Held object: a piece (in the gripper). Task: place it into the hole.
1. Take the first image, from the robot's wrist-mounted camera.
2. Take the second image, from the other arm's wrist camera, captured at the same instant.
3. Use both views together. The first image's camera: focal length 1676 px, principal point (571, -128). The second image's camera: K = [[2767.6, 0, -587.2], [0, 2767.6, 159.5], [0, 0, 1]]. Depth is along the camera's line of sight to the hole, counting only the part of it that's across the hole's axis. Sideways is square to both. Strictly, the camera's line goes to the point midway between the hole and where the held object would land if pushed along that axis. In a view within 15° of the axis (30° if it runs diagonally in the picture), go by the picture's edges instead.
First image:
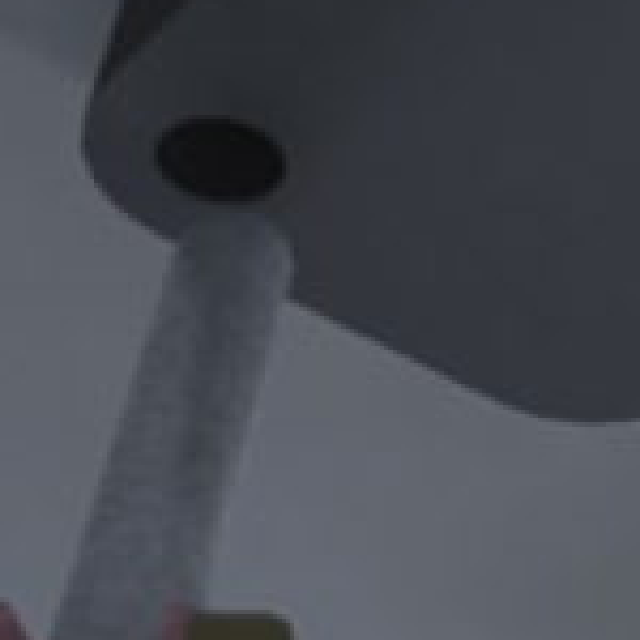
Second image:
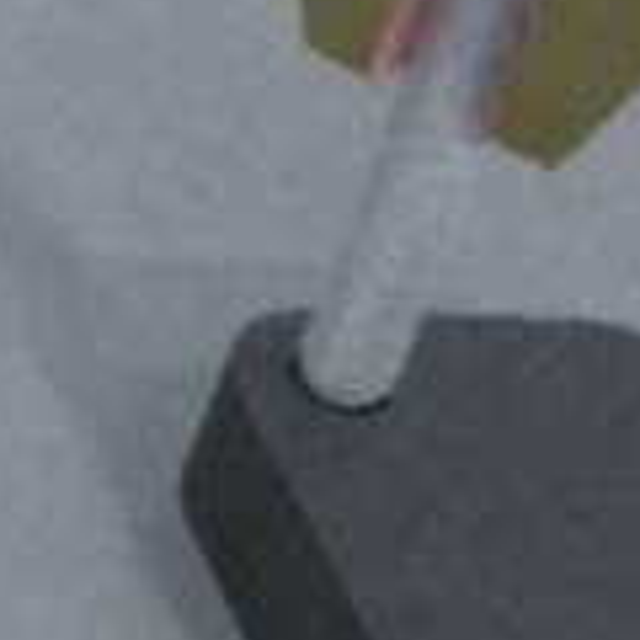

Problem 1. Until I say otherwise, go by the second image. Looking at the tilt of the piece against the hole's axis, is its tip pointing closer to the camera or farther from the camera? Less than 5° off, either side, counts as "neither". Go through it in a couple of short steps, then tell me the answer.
If it were straight, the piece would be seen about 55° from end-on
It's seen about 58° from end-on
Its tail end leans 58 - 55 = 3° farther from the camera, so its tip points closer to the camera
Answer: neither

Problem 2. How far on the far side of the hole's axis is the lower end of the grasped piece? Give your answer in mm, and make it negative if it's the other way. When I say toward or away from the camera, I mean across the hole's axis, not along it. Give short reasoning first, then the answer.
The second image: tip at (335, 395), hole at (339, 381)
The first image: tip at (243, 224), hole at (220, 161)
Let g be the gap along the axis, d the offset away from the second image's camera, and s the offset to the right in the second image
s ≈ 0.2 mm
In the second image it looks -1.3 mm out along the axis: 0.82 g + 0.57 d = -1.3
In the first image it looks 3.7 mm out along the axis: 0.77 g - 0.55 d - 0.32 s = 3.7
Solving: g = 1.6 mm, d = -4.6 mm
Answer: -4.6
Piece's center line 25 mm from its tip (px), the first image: (145, 573)
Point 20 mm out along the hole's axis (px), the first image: (157, 431)
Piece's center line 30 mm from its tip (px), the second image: (455, 88)
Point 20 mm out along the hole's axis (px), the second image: (421, 192)
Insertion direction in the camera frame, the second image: [-0.14, 0.80, 0.58]
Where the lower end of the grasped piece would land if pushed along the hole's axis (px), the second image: (328, 410)
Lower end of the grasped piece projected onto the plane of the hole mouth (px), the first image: (247, 204)
